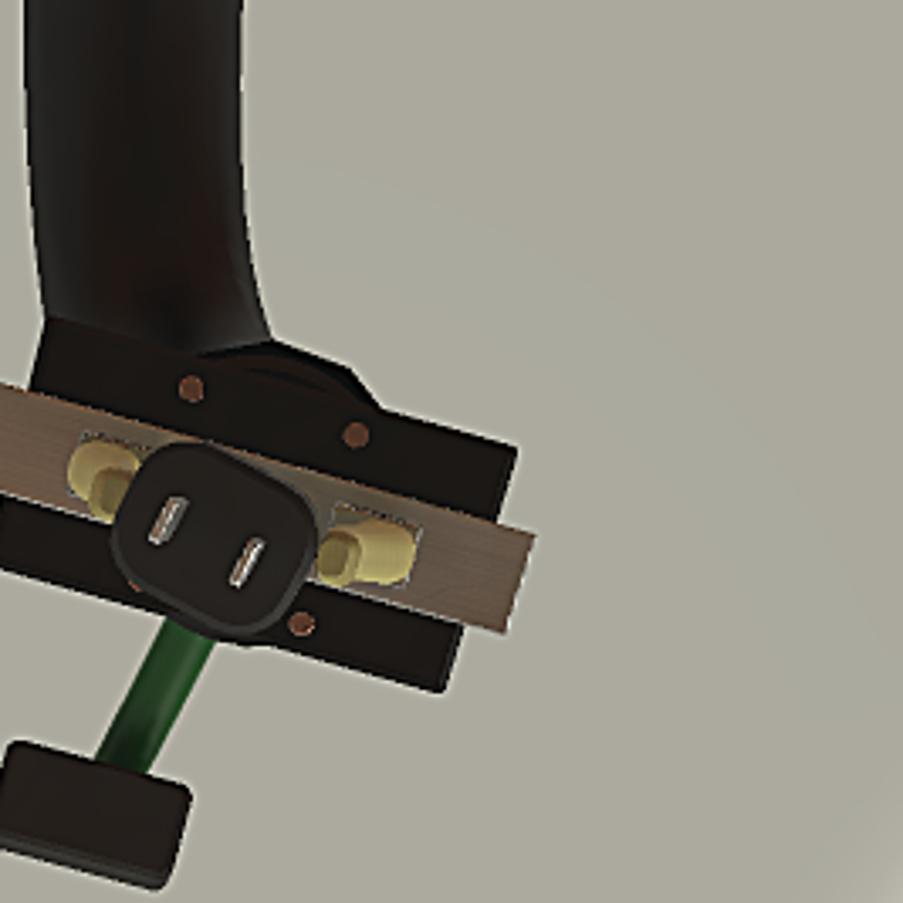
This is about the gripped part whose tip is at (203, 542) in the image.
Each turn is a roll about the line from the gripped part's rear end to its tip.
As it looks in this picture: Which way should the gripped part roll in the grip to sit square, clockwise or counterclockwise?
counterclockwise
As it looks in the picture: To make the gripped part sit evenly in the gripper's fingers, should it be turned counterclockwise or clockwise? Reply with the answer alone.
counterclockwise
